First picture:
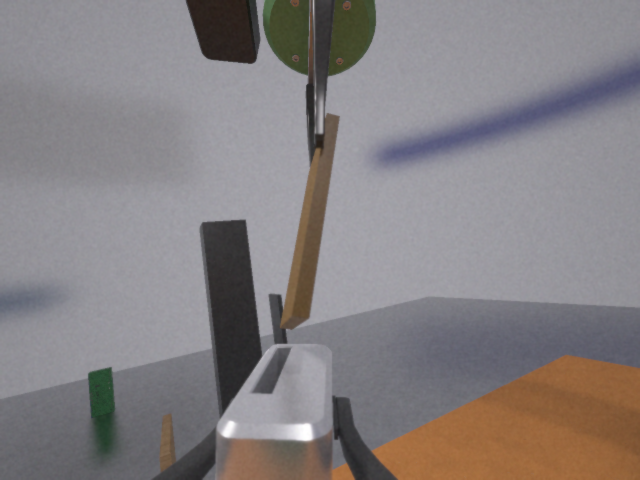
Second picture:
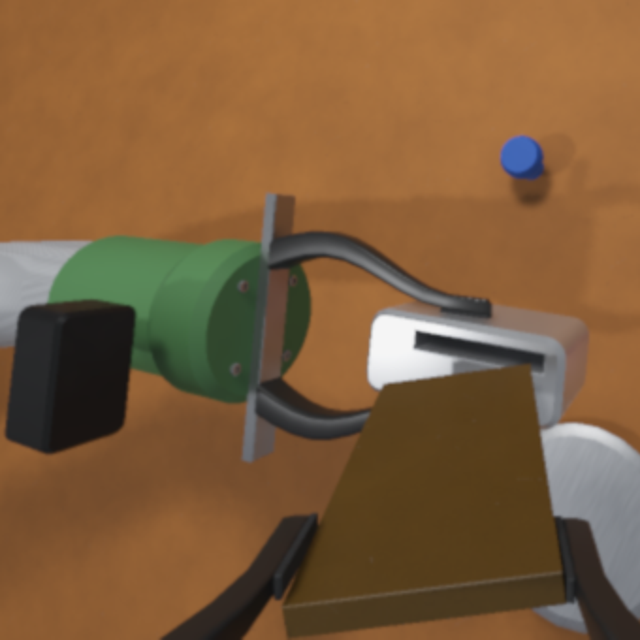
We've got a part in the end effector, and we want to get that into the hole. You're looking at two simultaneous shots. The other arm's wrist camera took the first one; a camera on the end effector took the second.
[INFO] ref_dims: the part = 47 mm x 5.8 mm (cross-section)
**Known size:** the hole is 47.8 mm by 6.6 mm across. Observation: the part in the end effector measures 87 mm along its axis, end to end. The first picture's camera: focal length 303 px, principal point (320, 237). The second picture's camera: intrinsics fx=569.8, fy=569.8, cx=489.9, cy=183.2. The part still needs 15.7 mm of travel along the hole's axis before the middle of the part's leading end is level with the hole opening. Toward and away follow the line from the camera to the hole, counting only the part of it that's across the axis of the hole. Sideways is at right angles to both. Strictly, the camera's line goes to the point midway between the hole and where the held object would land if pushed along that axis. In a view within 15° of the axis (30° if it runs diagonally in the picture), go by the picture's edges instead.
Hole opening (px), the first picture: (275, 365)
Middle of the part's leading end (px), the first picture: (292, 324)
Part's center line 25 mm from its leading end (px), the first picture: (302, 264)
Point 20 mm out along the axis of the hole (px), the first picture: (275, 313)
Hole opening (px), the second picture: (476, 351)
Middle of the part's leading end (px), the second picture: (458, 381)
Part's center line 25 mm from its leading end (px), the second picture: (452, 421)
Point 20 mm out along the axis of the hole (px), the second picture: (453, 364)
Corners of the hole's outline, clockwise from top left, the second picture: (415, 330), (544, 354), (542, 374), (413, 348)
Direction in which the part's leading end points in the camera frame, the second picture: [0.01, -0.08, 1.00]
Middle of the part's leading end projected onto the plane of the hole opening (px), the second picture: (475, 370)
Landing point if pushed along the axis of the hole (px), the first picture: (291, 365)
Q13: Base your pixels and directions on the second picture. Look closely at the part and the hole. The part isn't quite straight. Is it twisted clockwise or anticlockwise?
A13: anticlockwise
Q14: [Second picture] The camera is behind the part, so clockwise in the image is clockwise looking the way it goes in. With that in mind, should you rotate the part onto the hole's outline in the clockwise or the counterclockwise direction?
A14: Rotate it in the clockwise direction.
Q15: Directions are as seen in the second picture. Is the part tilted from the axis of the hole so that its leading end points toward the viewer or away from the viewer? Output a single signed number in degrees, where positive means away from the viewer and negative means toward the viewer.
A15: 11
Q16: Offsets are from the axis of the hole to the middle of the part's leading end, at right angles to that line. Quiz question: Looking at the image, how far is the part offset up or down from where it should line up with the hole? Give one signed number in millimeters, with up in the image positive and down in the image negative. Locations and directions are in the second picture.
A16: -5.2 mm
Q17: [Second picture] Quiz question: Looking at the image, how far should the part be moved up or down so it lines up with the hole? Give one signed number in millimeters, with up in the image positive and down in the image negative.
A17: +5.2 mm
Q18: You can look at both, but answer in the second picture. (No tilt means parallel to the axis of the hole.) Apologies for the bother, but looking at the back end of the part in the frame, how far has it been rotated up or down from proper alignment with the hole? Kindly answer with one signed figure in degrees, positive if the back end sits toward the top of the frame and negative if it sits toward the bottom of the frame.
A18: -18°
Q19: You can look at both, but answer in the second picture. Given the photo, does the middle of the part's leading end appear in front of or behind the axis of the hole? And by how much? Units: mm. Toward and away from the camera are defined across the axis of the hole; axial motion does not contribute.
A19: 3.7 mm behind
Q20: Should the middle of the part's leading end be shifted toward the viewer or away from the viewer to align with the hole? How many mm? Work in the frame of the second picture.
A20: 3.7 mm toward
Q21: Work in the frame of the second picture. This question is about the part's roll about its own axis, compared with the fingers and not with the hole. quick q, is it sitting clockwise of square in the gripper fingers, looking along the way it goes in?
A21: no
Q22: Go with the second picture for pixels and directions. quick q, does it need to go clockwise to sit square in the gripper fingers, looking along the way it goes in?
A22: yes
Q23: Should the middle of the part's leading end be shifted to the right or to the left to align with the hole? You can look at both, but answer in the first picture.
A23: Left
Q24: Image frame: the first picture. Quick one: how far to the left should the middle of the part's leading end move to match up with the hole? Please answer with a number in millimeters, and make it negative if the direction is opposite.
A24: 6.3
